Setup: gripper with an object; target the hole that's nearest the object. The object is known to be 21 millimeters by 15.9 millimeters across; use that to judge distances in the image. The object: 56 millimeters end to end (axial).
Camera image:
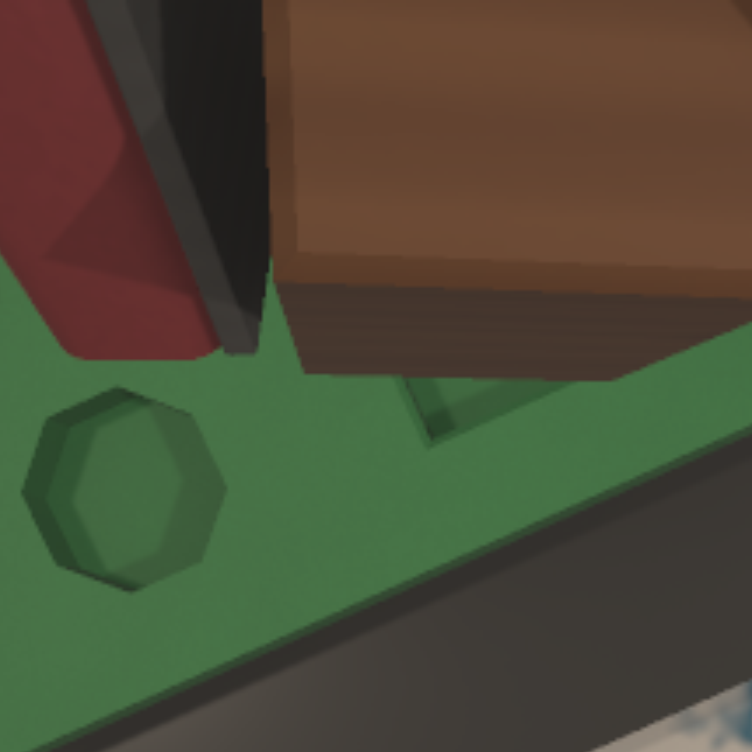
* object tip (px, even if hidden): (457, 260)
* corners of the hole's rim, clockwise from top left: (362, 294), (546, 210), (611, 357), (429, 439)
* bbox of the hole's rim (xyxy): [362, 210, 611, 439]
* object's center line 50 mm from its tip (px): (532, 103)

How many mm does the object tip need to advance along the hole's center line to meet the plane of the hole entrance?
Can't tell exactly when looking along the axis: roughly 62 to 84 mm. A side view would help.
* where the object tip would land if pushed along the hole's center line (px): (530, 406)

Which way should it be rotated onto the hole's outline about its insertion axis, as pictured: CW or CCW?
CCW

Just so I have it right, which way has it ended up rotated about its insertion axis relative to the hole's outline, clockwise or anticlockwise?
Clockwise

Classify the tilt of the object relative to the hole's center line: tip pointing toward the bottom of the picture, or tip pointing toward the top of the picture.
up

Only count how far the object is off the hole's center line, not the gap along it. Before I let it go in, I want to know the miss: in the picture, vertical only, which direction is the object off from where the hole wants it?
Down

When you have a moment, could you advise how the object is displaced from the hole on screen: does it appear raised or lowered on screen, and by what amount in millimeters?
Lowered, 8.9 mm
